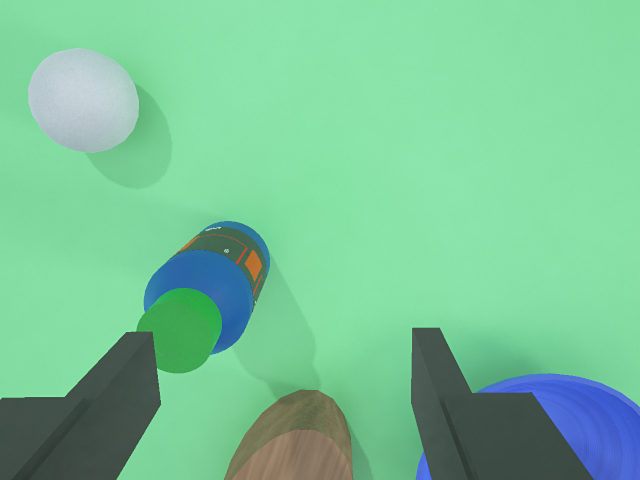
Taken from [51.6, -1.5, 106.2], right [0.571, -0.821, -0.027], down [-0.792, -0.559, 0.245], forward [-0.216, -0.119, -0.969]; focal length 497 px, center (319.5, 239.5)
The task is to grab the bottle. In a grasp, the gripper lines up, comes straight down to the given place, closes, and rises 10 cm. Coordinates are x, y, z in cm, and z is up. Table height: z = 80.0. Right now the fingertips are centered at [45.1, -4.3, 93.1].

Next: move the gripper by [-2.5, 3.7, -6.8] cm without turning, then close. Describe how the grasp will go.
It's held firmly, and lifts cleanly.

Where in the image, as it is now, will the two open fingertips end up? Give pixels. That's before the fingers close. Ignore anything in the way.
[110, 285] and [280, 282]

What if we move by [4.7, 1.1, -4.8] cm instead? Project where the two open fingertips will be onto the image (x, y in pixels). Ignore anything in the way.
[244, 189] and [447, 184]

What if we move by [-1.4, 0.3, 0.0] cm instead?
[128, 395] and [374, 392]

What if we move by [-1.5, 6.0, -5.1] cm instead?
[49, 246] and [238, 243]

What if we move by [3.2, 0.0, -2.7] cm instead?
[234, 255] and [457, 251]

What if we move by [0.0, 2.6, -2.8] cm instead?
[123, 284] and [337, 281]

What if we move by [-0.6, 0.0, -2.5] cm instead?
[174, 343] and [388, 340]

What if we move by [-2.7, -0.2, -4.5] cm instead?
[167, 361] and [354, 359]
